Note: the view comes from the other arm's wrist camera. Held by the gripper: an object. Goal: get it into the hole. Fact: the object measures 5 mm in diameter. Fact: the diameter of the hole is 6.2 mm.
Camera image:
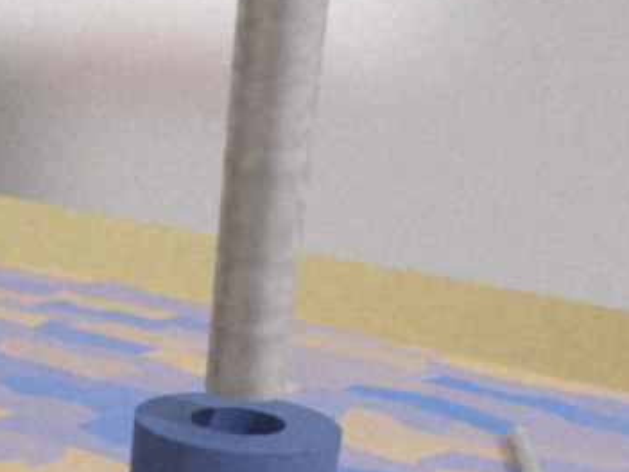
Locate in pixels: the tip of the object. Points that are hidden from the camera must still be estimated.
(244, 389)
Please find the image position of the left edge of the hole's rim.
(190, 415)
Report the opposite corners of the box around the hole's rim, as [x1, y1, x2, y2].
[190, 407, 286, 435]
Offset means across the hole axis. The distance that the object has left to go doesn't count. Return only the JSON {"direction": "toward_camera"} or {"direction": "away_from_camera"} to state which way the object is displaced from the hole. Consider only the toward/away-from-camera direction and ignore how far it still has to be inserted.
{"direction": "toward_camera"}
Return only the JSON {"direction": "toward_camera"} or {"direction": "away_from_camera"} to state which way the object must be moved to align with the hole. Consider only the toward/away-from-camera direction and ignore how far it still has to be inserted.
{"direction": "away_from_camera"}
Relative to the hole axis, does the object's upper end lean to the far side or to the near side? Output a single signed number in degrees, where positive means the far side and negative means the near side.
-2
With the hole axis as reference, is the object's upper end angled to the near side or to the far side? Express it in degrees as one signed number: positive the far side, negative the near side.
-2
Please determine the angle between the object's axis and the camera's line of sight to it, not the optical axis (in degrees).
73°
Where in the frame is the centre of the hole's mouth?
(238, 420)
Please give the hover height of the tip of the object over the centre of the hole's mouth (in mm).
2.4 mm
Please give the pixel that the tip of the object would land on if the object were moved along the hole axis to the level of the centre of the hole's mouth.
(239, 426)
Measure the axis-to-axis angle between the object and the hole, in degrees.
3°
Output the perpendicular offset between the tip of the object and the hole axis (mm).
1.2 mm
